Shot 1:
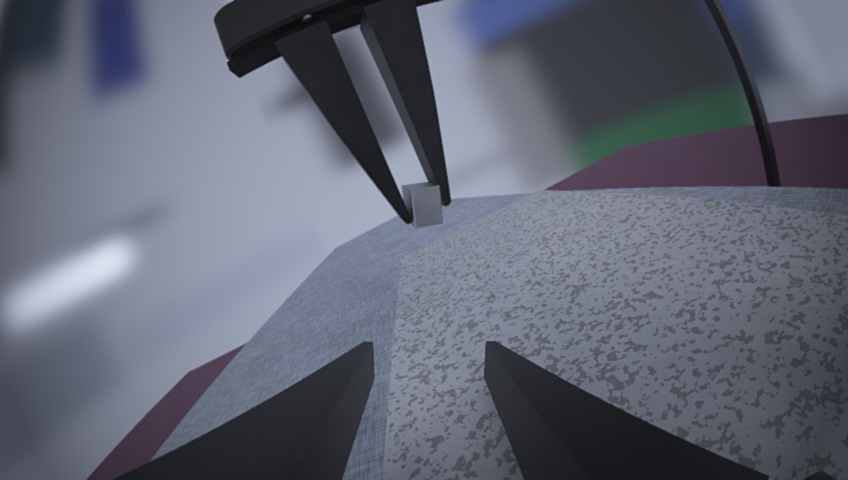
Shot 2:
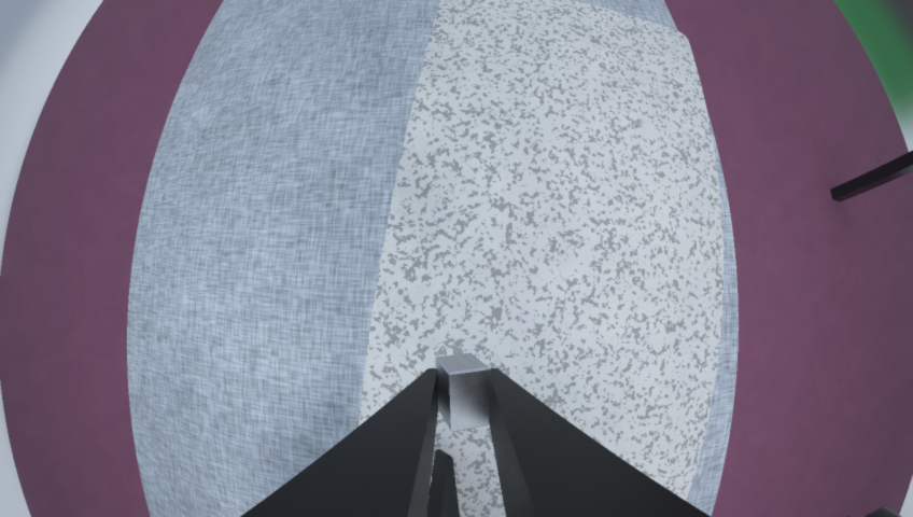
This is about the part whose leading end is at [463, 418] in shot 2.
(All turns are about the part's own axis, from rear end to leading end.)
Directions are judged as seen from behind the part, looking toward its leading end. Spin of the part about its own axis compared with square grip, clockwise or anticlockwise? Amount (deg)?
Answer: 17 degrees anticlockwise
